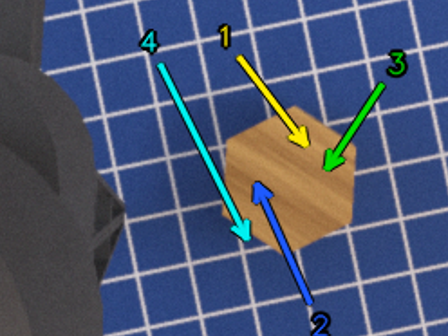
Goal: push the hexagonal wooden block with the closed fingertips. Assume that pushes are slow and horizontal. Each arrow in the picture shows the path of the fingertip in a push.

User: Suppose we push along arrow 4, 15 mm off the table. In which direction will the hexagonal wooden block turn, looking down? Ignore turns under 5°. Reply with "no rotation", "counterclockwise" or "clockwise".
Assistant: counterclockwise
